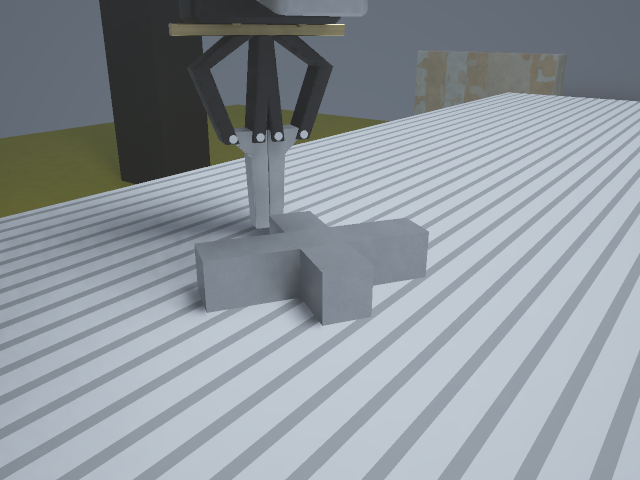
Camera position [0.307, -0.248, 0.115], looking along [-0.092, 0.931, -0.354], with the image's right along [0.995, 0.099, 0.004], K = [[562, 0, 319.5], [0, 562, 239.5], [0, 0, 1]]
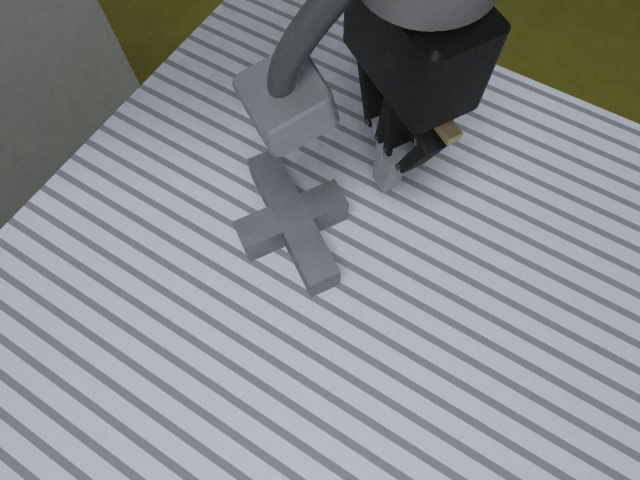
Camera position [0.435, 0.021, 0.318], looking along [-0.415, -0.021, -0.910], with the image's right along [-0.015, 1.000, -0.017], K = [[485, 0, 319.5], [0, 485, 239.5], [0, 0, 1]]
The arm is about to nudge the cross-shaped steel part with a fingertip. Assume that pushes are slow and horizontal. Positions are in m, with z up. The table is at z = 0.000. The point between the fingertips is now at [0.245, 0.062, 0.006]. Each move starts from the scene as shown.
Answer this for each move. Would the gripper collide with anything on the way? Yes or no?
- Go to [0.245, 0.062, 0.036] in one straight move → No
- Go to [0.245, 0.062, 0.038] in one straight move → No
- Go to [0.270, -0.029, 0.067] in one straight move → No
